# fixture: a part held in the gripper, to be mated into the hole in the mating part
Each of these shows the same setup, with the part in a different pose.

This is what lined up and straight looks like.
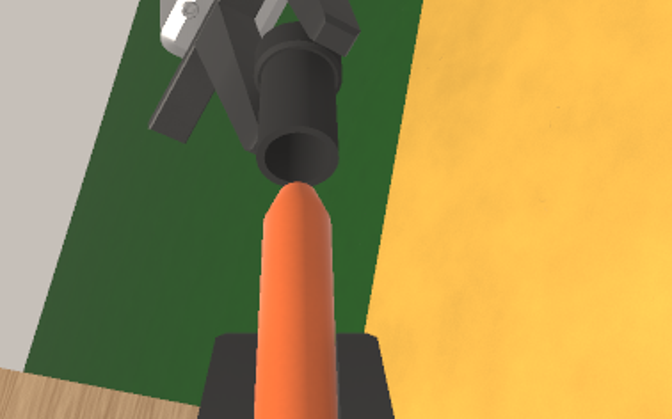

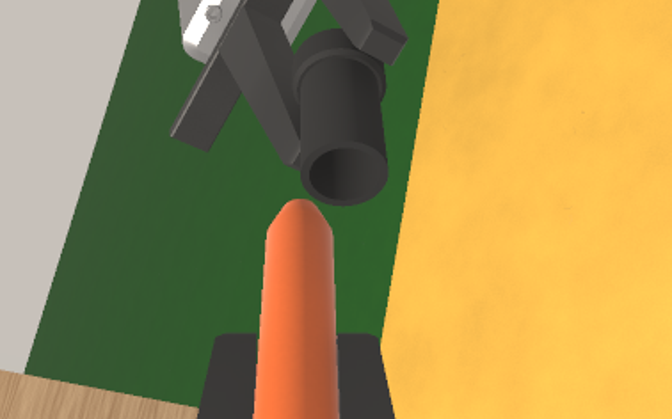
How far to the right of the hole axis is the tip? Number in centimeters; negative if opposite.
-0.76
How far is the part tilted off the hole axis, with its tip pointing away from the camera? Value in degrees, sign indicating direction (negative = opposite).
+8
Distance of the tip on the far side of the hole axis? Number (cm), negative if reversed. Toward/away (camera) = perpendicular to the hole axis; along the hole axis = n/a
+0.81
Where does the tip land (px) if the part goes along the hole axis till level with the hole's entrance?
(300, 211)
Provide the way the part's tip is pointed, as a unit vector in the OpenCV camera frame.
[-0.06, -0.52, 0.85]
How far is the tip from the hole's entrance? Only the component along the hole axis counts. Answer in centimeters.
0.06 cm
